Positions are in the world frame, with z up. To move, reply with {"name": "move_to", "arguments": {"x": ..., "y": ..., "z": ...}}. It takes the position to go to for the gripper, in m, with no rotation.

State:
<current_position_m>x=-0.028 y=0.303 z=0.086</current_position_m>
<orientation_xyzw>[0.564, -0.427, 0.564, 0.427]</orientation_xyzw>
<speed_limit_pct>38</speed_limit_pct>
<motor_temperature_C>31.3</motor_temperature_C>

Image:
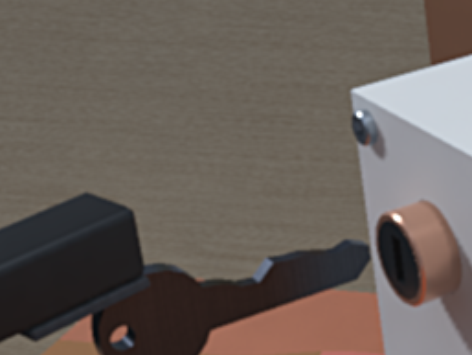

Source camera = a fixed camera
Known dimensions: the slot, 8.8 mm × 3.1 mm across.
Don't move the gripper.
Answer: {"name": "move_to", "arguments": {"x": -0.028, "y": 0.303, "z": 0.086}}

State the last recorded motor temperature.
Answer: 31.3 C
